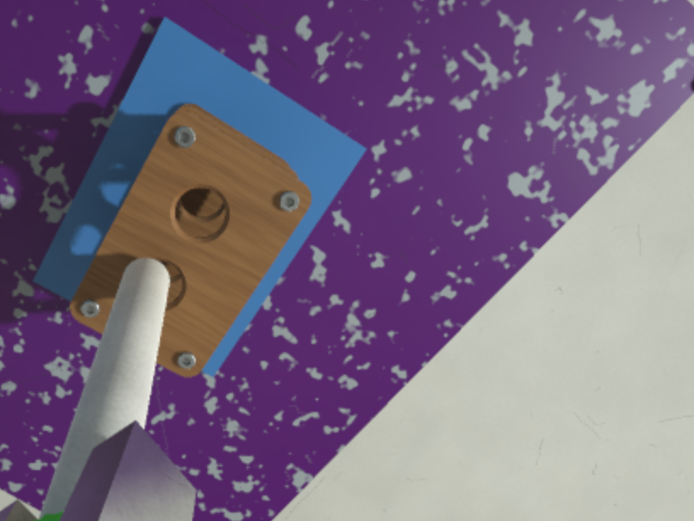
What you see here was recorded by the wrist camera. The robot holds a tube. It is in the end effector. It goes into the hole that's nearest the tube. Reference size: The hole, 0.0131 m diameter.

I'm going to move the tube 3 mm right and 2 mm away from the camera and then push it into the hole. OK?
No. Swing the tube's rear end 6° toward the camera, pivoting on its tip. Then make that move, and slide it straight in.
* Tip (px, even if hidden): [146, 278]
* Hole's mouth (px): [157, 285]
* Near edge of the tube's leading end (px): [152, 259]
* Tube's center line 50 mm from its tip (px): [119, 384]
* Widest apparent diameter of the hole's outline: 49 px
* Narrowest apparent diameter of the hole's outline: 45 px
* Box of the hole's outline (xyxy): [133, 262, 182, 308]
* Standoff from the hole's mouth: 3 mm
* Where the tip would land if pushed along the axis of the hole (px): [148, 274]
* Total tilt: 6°
